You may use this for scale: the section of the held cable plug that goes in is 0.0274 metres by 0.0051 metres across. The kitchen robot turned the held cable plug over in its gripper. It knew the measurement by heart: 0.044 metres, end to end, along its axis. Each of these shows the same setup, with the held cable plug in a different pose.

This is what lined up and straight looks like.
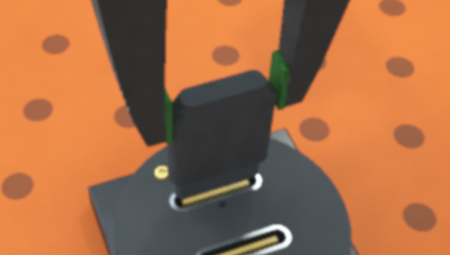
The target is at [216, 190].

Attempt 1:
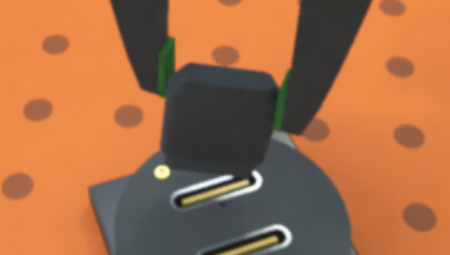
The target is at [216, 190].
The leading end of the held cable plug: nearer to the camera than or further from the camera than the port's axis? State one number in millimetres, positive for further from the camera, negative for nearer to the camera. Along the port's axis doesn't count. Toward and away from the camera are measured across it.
1.6

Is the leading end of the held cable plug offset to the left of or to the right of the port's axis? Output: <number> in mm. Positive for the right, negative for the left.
-2.7

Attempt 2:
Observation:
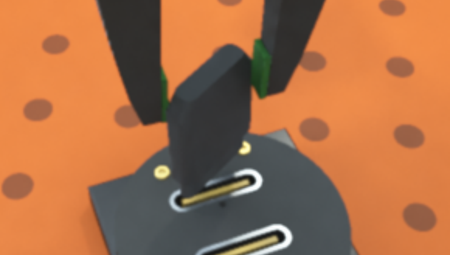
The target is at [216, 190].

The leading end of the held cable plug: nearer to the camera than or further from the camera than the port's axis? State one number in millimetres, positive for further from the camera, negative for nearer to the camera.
2.7

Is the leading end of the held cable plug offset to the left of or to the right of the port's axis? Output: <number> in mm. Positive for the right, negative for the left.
-1.5

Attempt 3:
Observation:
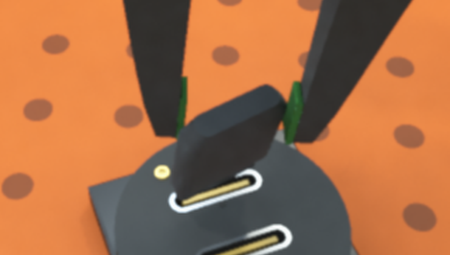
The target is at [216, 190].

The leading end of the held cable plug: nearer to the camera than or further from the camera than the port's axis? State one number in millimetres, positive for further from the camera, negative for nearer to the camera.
-2.2

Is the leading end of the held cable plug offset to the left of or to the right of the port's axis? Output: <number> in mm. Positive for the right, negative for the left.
-0.4

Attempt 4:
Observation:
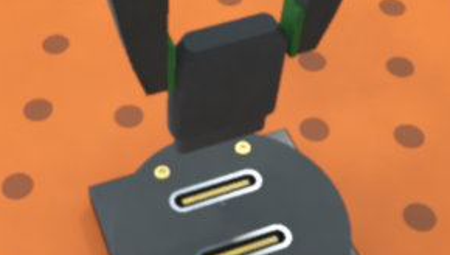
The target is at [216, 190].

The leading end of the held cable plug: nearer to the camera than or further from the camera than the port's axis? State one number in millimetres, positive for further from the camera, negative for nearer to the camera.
0.1

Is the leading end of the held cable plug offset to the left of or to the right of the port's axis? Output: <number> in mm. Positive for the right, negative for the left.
0.0

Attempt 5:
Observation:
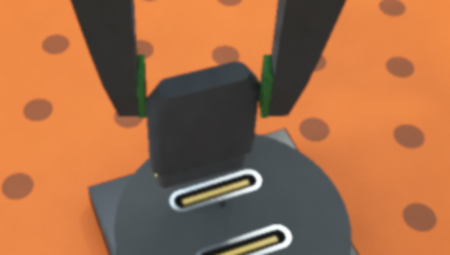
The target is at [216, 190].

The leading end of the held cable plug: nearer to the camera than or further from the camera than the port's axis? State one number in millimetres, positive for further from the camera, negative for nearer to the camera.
-0.8

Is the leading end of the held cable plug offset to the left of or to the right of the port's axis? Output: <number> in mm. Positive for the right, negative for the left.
-4.9

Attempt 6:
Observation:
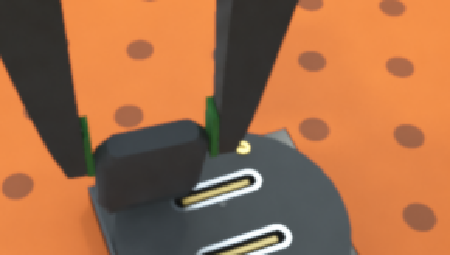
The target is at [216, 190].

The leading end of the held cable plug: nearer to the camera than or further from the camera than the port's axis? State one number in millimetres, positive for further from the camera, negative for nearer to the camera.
-4.5

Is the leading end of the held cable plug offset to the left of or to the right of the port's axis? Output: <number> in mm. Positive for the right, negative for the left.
-21.4
